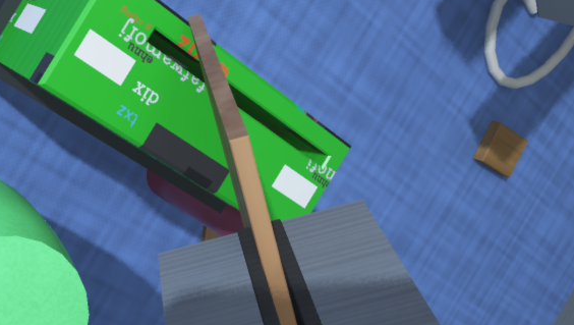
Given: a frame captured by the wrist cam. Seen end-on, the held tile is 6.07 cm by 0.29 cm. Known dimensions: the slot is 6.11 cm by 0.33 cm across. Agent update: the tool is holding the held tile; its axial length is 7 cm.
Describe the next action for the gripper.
Swing the held tile's rear end 16.2° toward the top of the picture and 19.4° further from the camera, pivoting on its leading end. Turn it 36.7° anticlockwise, as seen from its rear end. Shift the held tile 9.1 mm toward the top of the picture and 2.1 mm further from the camera. Then slide it straight in.

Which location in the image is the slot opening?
x=245, y=103

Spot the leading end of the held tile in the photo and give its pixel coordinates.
x=226, y=138

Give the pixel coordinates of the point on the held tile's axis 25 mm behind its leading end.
x=241, y=184

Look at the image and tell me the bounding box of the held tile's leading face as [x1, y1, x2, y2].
[187, 13, 261, 248]

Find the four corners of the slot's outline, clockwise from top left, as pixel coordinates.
x=155, y=29, x=329, y=156, x=322, y=167, x=147, y=42

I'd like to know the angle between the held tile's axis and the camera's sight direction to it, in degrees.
23.7

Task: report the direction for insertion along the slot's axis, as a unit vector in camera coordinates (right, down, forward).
[-0.44, -0.26, 0.86]

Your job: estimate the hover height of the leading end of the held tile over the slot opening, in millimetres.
1.3

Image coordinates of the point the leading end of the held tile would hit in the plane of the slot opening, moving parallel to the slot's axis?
x=223, y=136
